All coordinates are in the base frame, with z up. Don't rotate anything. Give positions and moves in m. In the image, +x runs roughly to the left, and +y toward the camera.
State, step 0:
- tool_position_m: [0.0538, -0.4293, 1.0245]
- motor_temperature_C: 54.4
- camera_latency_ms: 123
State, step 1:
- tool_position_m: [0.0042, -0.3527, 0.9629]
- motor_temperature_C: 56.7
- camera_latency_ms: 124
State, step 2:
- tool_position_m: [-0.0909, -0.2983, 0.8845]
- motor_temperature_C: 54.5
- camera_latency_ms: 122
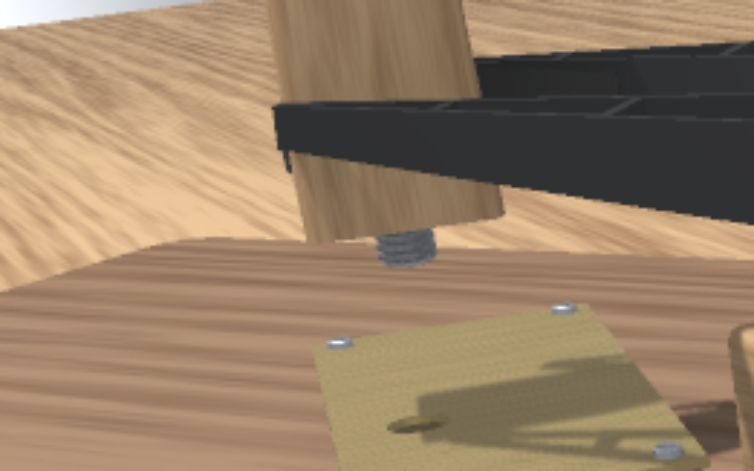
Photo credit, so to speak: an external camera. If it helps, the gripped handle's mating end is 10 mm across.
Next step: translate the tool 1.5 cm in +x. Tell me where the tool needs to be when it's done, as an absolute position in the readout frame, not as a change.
[-0.0759, -0.2983, 0.8845]
